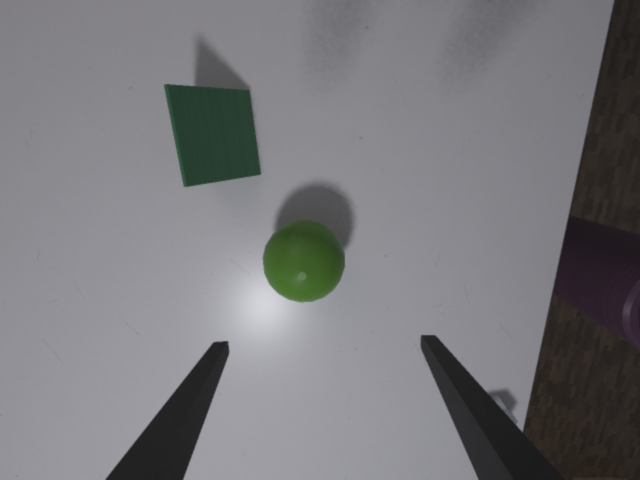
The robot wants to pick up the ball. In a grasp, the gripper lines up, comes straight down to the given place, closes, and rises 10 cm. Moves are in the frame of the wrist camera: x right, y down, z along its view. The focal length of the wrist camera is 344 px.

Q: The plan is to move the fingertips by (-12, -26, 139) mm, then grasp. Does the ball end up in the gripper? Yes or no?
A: Yes

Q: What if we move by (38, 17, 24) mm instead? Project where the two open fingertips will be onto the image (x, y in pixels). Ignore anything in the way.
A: (333, 368) and (494, 363)

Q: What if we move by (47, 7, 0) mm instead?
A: (359, 367) and (551, 361)

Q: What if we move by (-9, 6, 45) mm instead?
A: (235, 329) and (375, 325)

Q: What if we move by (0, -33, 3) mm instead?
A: (231, 253) and (418, 247)

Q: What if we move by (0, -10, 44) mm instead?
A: (253, 297) and (393, 293)

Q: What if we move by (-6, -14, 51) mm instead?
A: (243, 288) and (378, 283)

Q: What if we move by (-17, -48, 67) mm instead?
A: (230, 220) and (354, 216)
